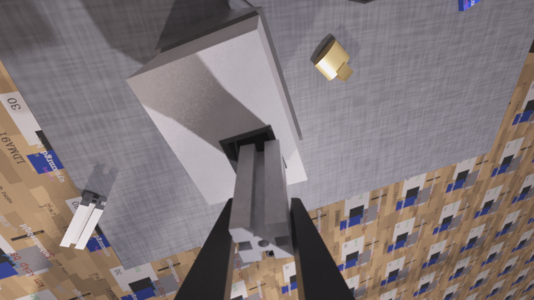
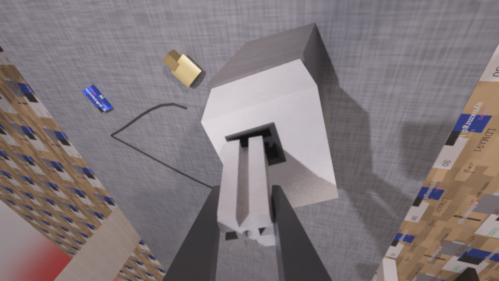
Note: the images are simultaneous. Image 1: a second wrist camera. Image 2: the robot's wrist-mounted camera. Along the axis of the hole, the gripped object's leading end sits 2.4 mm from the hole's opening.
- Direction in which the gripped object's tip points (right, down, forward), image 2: [0.00, -0.57, 0.82]
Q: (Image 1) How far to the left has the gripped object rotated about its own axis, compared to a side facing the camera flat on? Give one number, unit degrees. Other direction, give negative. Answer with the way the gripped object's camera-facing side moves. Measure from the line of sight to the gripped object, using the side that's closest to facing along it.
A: 12
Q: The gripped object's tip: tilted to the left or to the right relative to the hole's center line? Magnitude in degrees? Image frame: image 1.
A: 0°
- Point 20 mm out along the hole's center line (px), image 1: (252, 180)
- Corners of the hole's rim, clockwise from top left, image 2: (232, 140), (269, 129), (279, 159), (245, 168)
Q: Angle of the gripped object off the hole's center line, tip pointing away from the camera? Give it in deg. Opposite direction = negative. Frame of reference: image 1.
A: 0
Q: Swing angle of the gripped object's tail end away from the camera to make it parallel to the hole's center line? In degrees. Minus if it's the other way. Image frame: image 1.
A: 0
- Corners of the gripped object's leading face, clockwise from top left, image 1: (240, 146), (279, 139), (285, 169), (249, 175)
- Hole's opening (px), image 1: (254, 155)
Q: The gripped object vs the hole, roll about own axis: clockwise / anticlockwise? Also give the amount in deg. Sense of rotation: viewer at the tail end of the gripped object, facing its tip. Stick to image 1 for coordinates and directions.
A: Clockwise, 7°
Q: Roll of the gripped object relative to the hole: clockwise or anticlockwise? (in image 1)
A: Clockwise
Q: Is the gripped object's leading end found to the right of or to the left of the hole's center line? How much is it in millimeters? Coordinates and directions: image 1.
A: Right, 5 mm
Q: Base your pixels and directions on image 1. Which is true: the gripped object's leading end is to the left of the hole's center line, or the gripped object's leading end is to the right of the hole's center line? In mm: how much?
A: Right, 5 mm
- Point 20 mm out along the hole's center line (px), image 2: (258, 173)
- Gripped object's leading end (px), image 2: (247, 153)
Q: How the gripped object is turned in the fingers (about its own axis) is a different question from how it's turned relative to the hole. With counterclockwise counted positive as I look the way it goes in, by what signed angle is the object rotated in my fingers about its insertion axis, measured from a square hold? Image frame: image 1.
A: 12°
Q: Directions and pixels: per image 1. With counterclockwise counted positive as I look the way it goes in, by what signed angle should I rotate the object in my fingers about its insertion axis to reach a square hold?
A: -12°
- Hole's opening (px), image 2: (256, 150)
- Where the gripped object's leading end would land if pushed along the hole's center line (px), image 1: (263, 155)
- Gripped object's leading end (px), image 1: (263, 158)
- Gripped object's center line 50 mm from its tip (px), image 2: (248, 229)
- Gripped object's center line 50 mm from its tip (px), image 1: (263, 239)
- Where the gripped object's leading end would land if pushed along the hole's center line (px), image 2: (247, 150)
